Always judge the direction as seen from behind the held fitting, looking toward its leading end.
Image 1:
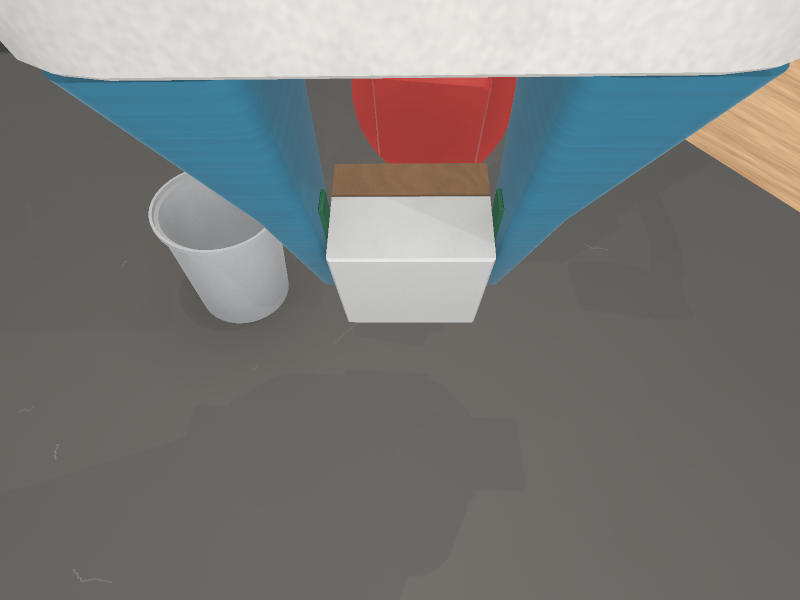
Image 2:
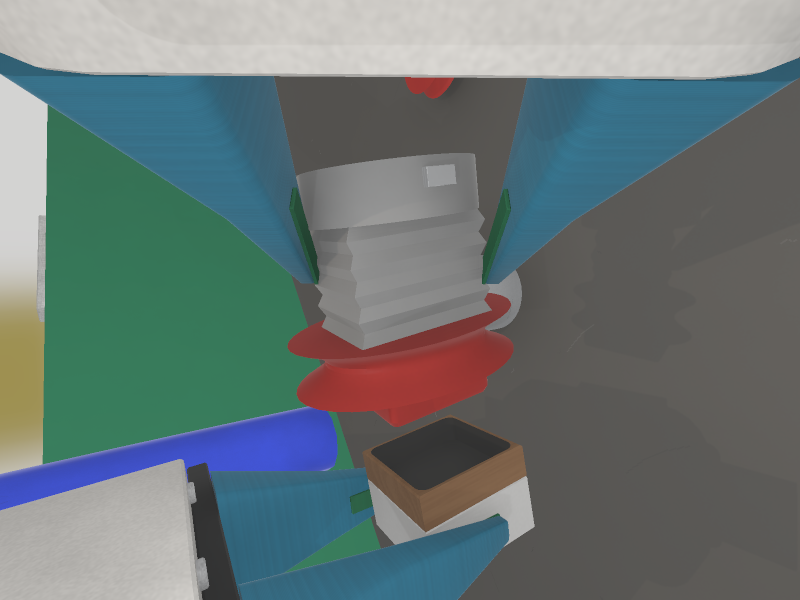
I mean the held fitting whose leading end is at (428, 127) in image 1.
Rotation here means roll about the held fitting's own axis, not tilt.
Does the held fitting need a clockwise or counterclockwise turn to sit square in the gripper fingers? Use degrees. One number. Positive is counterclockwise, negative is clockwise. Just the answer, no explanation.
-31

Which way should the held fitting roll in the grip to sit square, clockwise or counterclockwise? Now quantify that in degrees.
clockwise, 31 degrees
